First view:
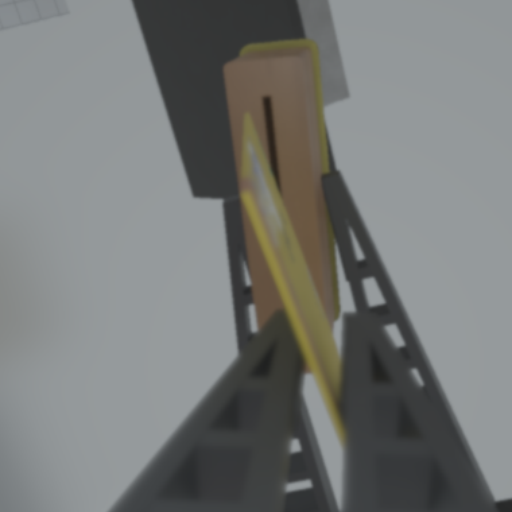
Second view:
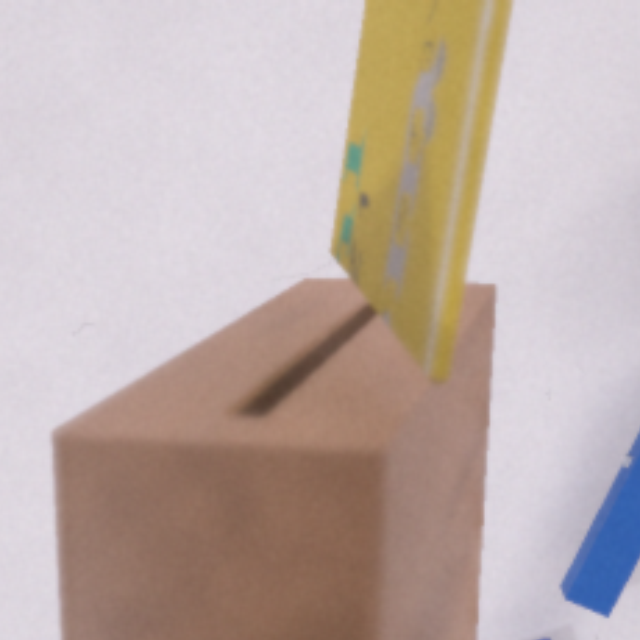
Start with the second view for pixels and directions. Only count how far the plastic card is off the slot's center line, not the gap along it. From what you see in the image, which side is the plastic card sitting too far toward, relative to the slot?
The right
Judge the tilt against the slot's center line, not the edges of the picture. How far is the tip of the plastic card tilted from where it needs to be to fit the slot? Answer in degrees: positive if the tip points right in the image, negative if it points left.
-7°
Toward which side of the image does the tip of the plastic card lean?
Left
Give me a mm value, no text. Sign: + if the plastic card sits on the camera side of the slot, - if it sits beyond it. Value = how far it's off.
1.6
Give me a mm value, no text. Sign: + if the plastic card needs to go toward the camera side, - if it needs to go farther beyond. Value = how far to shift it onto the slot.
-1.6
